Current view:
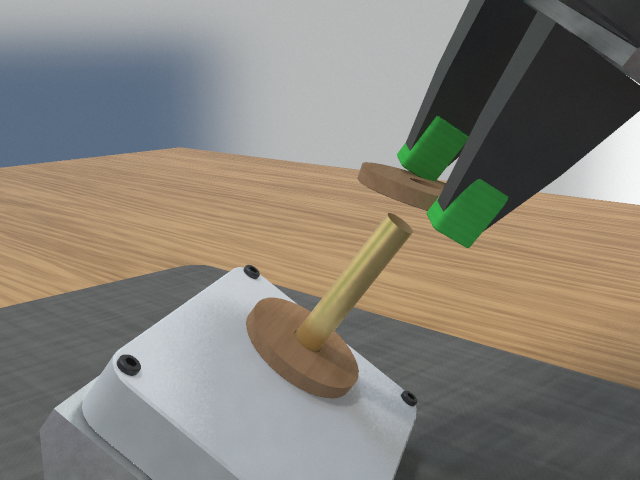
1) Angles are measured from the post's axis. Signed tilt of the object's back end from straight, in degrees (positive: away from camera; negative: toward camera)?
+5.1°

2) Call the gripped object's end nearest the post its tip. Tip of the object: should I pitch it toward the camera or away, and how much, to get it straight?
Away, 5.1°

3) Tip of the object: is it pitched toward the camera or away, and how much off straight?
Toward, 5.1°

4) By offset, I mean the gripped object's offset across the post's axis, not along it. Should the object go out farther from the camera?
No

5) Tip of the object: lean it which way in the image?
Left
